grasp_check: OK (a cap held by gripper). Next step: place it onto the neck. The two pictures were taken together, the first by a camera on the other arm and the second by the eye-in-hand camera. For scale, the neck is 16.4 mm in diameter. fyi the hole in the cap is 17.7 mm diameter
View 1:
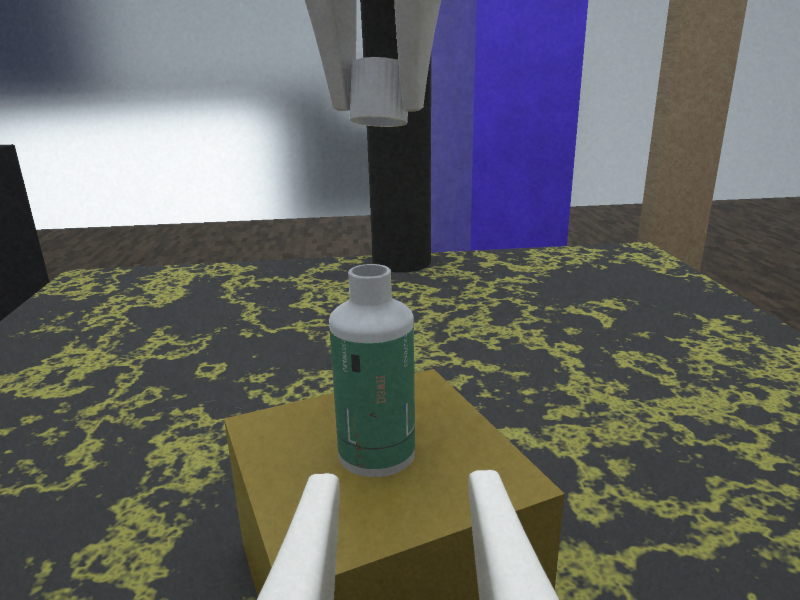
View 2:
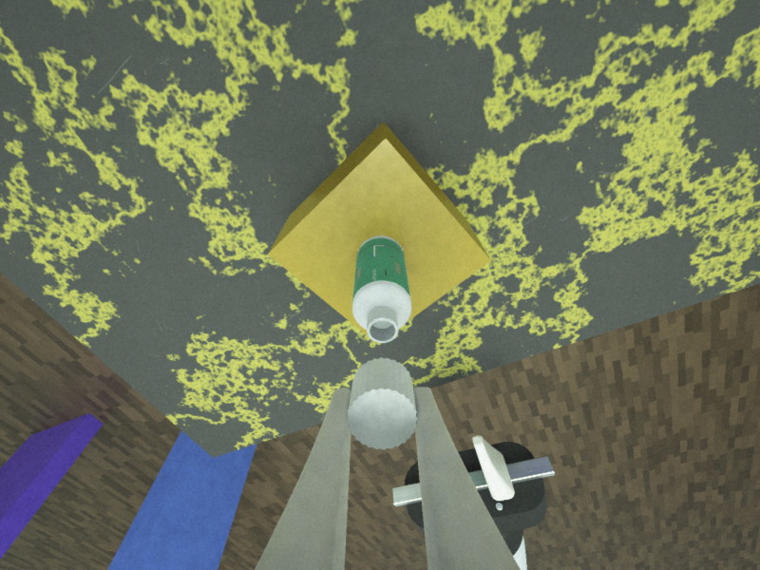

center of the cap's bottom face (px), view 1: (378, 121)
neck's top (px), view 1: (369, 270)
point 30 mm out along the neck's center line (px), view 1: (366, 193)
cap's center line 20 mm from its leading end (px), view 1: (381, 66)
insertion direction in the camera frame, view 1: [0.02, 0.93, 0.38]
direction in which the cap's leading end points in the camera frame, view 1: [-0.05, 0.99, 0.11]
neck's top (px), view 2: (382, 331)
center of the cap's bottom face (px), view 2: (382, 385)
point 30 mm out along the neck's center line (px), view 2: (383, 373)
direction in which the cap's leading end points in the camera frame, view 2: [0.01, -0.26, 0.97]
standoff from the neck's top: 0.0533 m
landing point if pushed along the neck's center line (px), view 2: (380, 303)
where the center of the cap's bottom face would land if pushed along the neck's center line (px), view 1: (382, 256)

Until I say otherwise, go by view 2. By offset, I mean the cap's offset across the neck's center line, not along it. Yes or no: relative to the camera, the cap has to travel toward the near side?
No

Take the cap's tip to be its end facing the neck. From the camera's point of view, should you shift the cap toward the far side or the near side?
The far side

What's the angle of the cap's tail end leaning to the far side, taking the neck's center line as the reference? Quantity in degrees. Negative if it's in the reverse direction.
-16

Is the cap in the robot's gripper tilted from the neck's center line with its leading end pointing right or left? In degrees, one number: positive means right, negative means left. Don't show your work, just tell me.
1

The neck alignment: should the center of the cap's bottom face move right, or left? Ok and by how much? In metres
right, 0.0006 m
